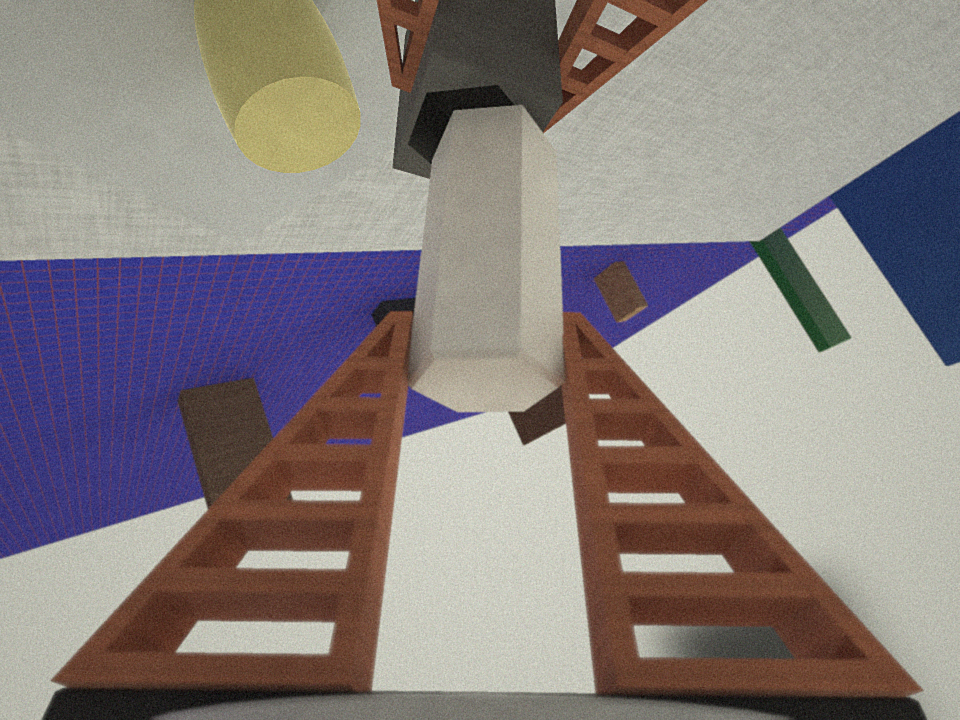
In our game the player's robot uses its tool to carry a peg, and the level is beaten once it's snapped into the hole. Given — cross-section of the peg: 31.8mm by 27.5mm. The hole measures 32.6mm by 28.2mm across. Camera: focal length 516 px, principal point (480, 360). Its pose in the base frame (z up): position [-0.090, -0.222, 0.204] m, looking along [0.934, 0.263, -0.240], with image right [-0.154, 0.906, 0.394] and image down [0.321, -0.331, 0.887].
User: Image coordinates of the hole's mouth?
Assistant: (471, 137)
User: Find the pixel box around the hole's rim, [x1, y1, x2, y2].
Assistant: [409, 85, 532, 179]
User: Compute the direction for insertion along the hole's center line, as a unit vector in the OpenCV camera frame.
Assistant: [0.01, -0.92, 0.39]
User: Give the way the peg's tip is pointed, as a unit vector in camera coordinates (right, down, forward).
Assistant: [0.04, -0.89, 0.46]
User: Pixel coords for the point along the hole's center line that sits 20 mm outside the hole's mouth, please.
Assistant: (469, 201)
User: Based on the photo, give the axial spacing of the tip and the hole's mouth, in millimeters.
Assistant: 1 mm
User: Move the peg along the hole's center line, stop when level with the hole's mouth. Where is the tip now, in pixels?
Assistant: (493, 148)
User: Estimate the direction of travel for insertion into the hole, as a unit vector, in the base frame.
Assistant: [0.07, 0.42, -0.91]
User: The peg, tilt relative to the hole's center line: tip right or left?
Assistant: Right
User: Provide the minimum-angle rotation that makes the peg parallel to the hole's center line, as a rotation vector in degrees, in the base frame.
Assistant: [-3, 4, 1]
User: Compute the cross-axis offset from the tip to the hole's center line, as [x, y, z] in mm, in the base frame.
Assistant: [-2.6, -5.6, -2.7]
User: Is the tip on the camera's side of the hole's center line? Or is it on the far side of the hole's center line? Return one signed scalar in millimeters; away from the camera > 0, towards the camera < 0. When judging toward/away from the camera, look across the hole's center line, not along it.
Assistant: 4
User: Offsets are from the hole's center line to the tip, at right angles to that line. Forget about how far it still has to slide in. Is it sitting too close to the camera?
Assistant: No
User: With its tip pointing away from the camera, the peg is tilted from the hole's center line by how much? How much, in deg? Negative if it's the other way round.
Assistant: 4.2
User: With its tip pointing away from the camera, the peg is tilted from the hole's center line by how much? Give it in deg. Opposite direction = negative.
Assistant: 4.2
